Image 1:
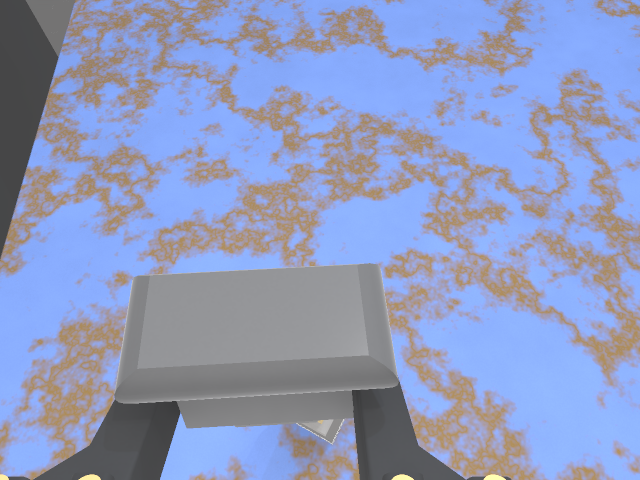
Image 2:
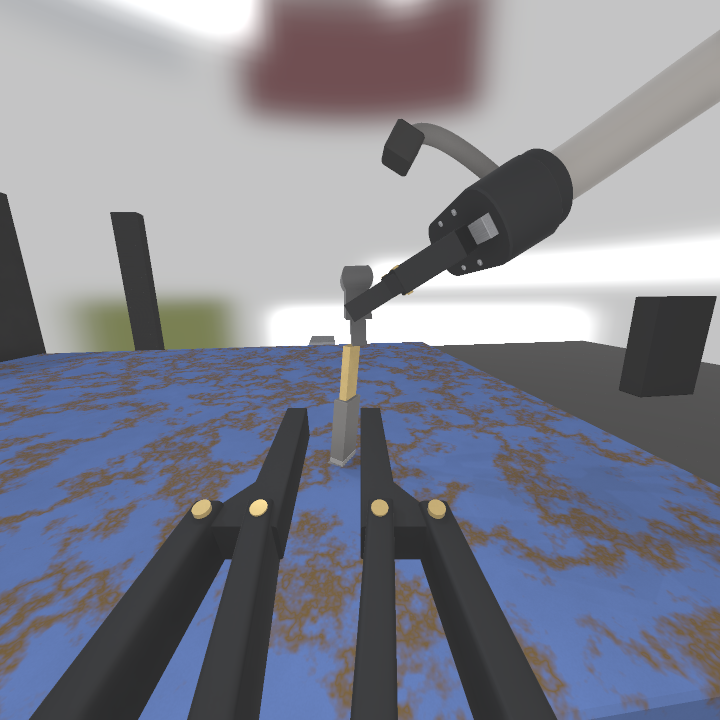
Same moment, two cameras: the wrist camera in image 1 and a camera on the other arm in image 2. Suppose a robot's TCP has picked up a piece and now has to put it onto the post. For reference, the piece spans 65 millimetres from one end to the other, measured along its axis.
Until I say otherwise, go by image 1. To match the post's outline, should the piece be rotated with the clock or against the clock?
with
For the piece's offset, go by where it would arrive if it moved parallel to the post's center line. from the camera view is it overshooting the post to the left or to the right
to the left
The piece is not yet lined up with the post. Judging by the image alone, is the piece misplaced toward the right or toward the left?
Toward the left
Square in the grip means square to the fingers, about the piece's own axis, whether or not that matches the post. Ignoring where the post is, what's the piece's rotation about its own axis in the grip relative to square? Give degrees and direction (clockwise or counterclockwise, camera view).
3° counterclockwise
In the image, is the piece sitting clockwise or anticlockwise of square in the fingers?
anticlockwise
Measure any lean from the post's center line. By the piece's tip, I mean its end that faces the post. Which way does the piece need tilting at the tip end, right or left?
Right
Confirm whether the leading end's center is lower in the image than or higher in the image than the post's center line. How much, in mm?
5.7 mm lower
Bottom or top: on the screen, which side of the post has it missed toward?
bottom
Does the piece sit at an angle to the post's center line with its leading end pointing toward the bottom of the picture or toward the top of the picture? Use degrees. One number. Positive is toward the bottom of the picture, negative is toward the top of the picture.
8
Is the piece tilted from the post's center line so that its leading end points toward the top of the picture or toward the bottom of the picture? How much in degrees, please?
8° down
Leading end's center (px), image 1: (276, 403)
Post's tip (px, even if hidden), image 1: (288, 384)
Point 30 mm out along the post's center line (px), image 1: (273, 366)
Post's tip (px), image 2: (352, 344)
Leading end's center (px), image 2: (358, 343)
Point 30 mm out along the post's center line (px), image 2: (354, 311)
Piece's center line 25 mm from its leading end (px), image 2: (357, 315)
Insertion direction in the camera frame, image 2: [-0.09, 0.96, 0.26]
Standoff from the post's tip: 2.0 mm
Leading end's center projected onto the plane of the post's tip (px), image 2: (358, 346)
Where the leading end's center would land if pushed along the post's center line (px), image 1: (277, 404)
